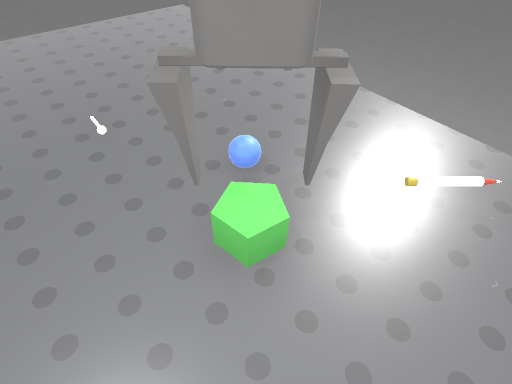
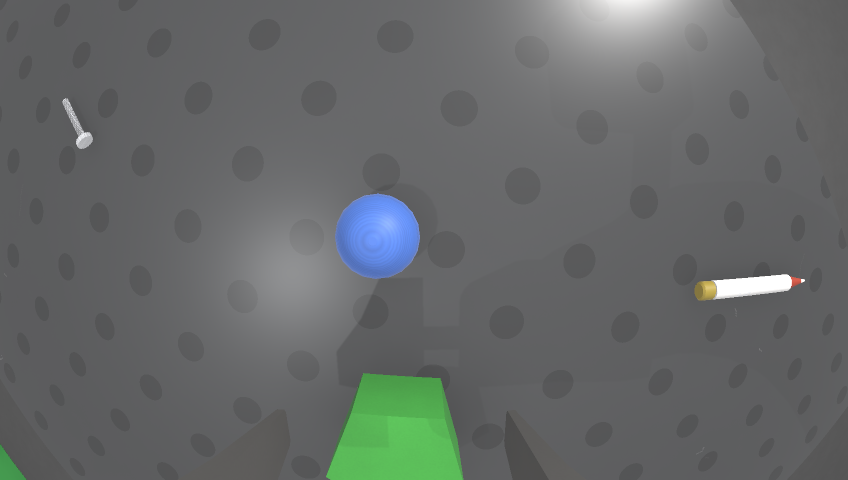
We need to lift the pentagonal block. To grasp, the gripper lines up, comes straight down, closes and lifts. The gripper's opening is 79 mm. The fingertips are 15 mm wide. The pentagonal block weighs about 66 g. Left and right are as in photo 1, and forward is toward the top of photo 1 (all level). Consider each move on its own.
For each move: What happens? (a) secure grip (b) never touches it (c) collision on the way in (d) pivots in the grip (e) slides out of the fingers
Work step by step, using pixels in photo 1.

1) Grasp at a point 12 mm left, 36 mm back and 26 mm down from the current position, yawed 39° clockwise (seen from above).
Open fingertips: [197, 212] and [279, 267]
Their height above the table: 16 mm
Way in: clear.
The fingers overlap it by 20 mm from their tips.
Width at the pads: 44 mm
Once gripped, the pads press on it about 20° from head-on.
Weight: about 66 g
Center of mass: [250, 221], 20 mm horizontally from the middle of where it's gripped
The pads can hold that.
Answer: a

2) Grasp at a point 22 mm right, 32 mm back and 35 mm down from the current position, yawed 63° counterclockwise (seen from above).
Open fingertips: [257, 284] and [297, 207]
Their height above the table: 7 mm
Way in: clear.
The fingers overlap it by 29 mm from their tips.
They meet a corner or a slope.
That's too steep for friction to hold.
Answer: e

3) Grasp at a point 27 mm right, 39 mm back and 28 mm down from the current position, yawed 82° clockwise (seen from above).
Open fingertips: [276, 204] and [302, 293]
Their height above the table: 14 mm
Way in: a finger hits the pentagonal block at [270, 186].
Answer: c
